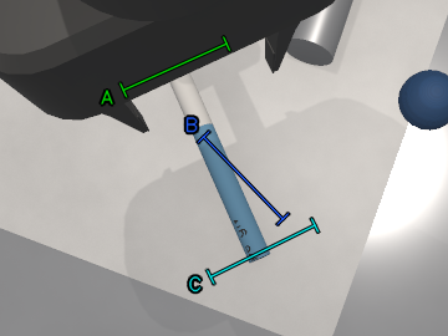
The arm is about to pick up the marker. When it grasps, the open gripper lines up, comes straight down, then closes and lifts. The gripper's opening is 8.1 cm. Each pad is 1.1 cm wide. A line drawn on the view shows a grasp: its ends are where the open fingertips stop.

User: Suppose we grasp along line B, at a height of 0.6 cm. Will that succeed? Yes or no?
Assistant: No
